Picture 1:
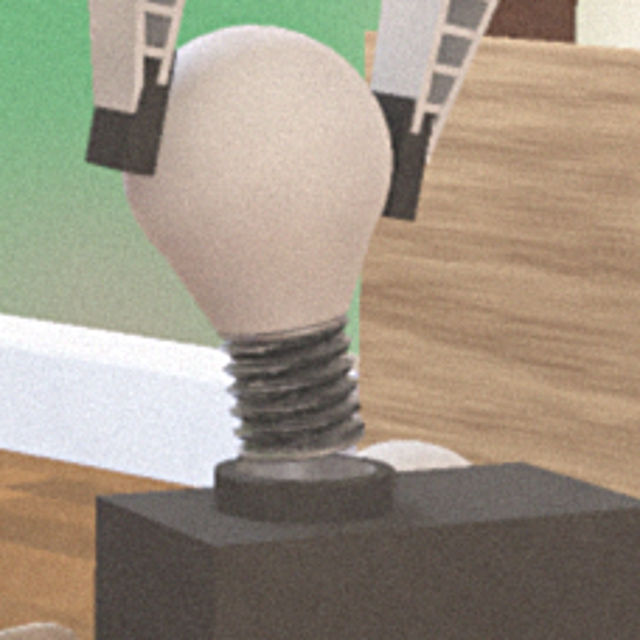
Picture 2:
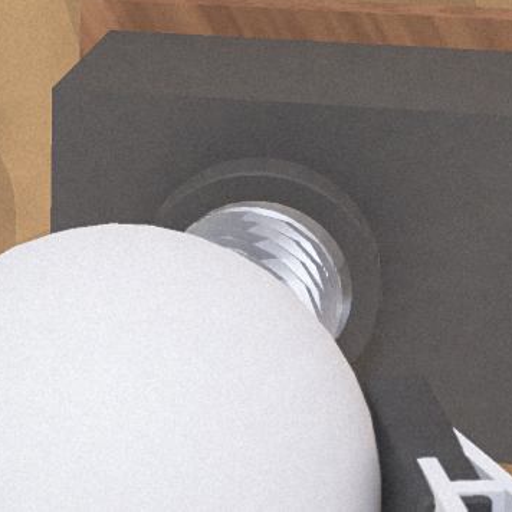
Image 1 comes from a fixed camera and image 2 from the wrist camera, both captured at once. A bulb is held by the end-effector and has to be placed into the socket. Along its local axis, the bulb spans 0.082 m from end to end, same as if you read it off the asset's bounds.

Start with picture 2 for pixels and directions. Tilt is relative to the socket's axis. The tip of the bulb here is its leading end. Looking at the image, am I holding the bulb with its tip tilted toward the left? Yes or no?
No
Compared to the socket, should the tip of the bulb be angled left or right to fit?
Left.
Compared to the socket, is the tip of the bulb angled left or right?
Right.
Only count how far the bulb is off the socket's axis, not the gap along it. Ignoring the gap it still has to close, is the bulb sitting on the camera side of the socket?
Yes
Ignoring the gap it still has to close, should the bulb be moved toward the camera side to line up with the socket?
No
